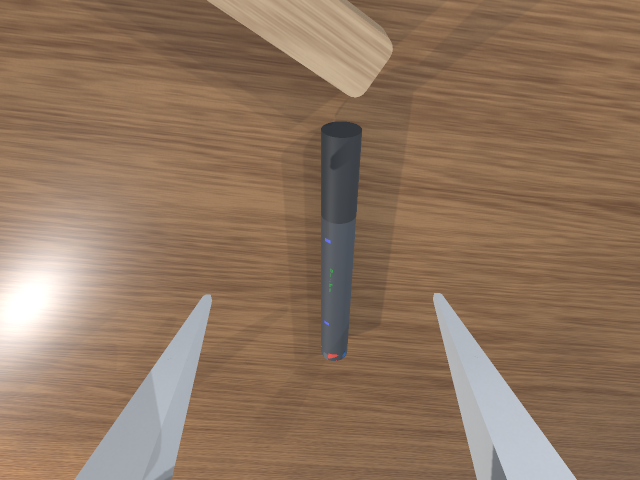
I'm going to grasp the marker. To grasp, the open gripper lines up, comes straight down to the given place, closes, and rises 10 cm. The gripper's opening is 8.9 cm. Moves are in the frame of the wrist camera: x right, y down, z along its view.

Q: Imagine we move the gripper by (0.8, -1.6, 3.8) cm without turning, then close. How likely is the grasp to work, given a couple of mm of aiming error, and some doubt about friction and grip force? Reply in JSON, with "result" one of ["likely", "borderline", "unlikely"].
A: {"result": "likely"}
